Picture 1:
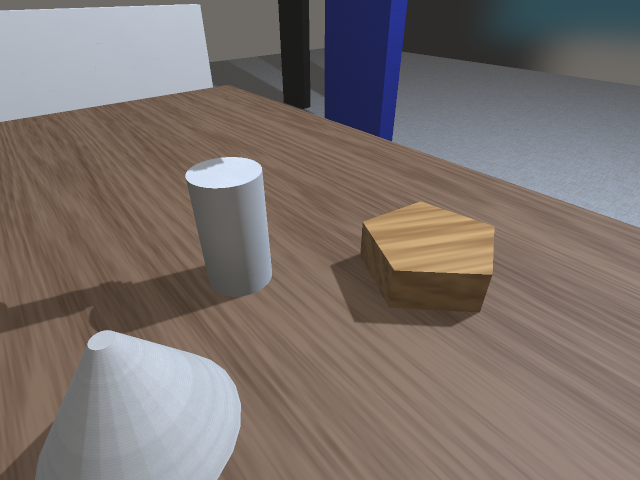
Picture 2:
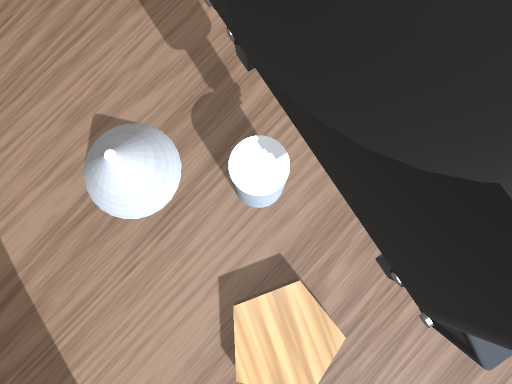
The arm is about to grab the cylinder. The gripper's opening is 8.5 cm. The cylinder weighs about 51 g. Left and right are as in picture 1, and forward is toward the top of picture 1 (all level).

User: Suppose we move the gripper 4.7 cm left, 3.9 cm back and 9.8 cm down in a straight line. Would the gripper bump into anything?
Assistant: Yes.
